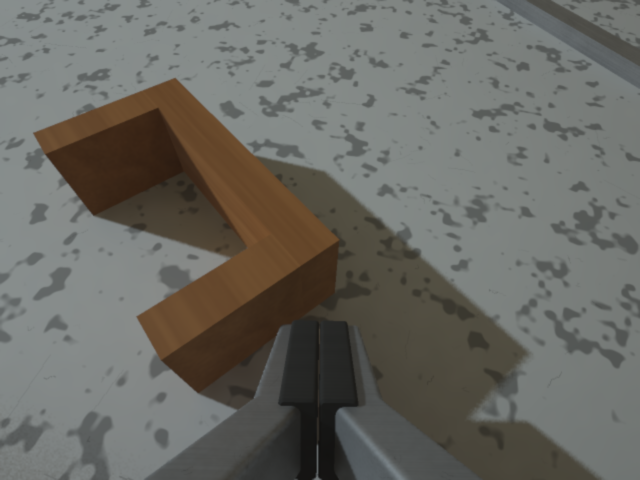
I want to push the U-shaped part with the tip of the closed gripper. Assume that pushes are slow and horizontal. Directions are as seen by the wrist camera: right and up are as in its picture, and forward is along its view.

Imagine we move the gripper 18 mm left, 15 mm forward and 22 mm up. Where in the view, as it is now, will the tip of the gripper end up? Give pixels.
[261, 265]

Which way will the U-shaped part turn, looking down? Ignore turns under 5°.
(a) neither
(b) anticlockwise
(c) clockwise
a
